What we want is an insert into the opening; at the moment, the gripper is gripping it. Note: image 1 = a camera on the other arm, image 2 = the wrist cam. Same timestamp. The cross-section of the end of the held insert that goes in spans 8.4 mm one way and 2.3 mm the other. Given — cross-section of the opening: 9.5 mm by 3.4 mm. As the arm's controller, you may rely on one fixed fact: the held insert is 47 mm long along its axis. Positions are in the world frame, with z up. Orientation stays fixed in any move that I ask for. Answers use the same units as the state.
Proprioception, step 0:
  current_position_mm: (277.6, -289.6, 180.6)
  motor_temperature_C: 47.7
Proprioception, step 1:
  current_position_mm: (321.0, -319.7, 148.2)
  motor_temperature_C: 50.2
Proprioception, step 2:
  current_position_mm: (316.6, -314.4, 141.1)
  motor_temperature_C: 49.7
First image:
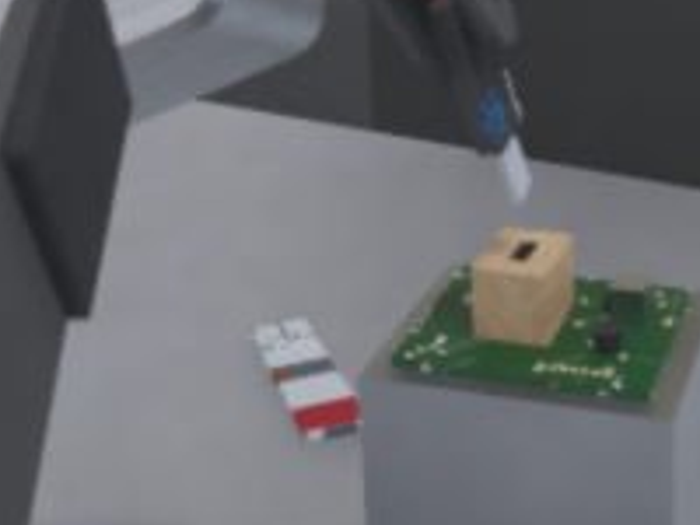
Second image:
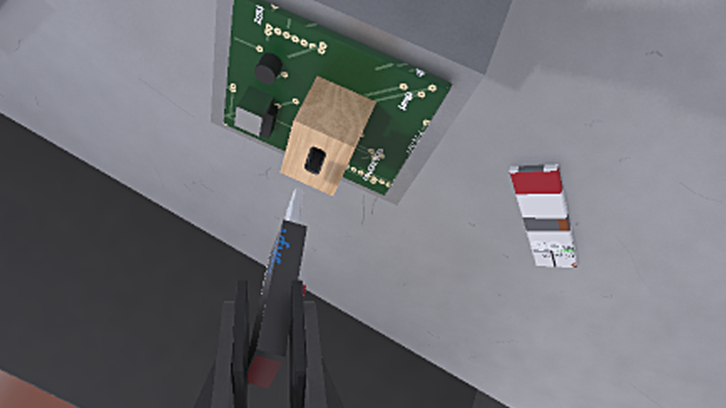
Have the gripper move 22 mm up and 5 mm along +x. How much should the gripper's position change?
(5.0, 0.0, 22.0)

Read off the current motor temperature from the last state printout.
49.7 C

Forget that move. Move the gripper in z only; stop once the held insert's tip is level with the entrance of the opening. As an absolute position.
(316.6, -314.4, 128.4)

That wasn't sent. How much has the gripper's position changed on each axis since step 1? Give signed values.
(-4.4, 5.3, -7.1)
